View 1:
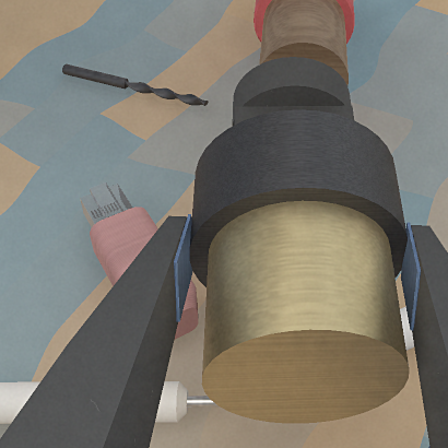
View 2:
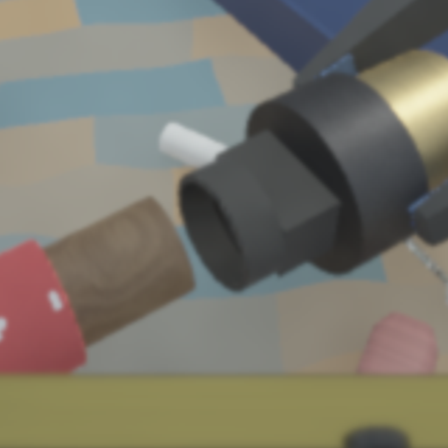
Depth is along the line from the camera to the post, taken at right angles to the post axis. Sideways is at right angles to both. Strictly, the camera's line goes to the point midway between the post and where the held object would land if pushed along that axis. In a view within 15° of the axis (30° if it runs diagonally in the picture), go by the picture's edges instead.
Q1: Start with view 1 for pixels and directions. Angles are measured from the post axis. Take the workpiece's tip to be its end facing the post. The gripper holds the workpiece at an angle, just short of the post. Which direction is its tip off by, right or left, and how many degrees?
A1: Left, 3 degrees

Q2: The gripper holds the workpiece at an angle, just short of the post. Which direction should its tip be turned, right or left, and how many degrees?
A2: Right, 3 degrees

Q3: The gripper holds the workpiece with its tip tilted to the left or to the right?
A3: The tip is tilted to the left.

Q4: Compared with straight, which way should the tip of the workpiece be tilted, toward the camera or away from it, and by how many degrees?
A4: Away from the camera, 6°

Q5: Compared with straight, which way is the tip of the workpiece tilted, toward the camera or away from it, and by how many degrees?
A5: Toward the camera, 6°

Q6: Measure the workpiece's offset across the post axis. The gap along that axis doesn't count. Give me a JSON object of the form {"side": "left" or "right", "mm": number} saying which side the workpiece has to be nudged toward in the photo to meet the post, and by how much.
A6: {"side": "right", "mm": 2.9}

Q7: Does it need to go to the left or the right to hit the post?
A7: right

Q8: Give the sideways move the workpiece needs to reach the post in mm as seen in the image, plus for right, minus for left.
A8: +2.9 mm
